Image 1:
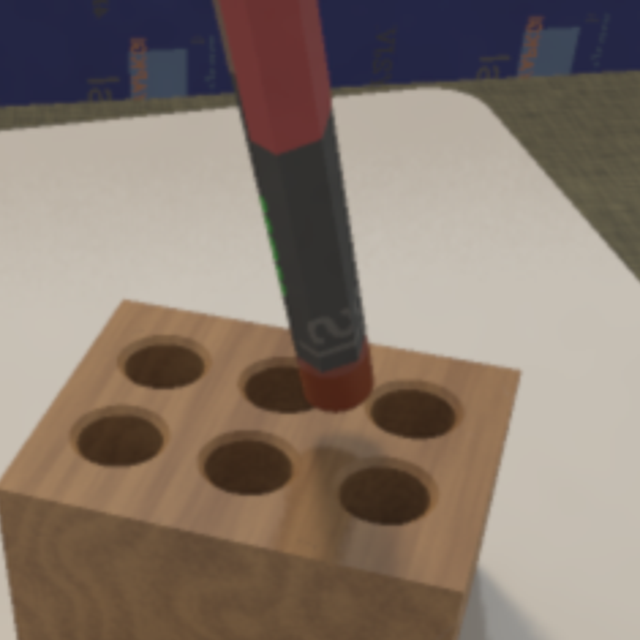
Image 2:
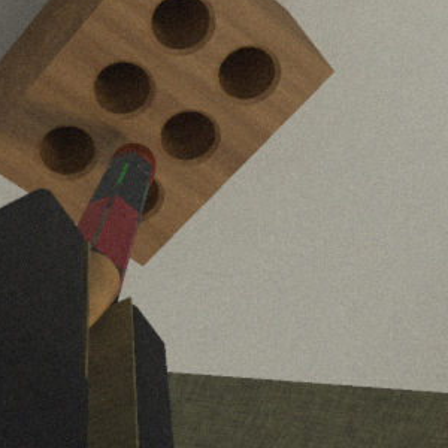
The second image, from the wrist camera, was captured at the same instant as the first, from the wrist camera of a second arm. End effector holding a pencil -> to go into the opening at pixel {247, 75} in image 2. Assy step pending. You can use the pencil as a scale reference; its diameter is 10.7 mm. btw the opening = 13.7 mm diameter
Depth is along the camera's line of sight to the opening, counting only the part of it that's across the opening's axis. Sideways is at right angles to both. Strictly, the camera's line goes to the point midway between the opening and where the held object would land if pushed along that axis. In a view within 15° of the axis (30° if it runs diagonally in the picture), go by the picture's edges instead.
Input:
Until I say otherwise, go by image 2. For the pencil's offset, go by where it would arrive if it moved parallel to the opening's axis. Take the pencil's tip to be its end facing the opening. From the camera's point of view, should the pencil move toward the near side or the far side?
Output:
Toward the near side.
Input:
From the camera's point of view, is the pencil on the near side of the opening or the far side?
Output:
The far side.
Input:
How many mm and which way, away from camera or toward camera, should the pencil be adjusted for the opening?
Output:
8.1 mm toward the camera.
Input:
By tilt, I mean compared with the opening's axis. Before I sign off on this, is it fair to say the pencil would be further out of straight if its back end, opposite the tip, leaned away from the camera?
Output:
No
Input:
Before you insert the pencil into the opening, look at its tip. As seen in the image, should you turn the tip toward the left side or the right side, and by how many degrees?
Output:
The left side, 4 degrees
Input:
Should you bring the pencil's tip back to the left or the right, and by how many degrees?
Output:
The left, 4°
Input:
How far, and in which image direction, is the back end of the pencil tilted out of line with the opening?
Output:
4° to the left
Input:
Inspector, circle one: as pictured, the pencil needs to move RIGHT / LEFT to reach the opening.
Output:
Right
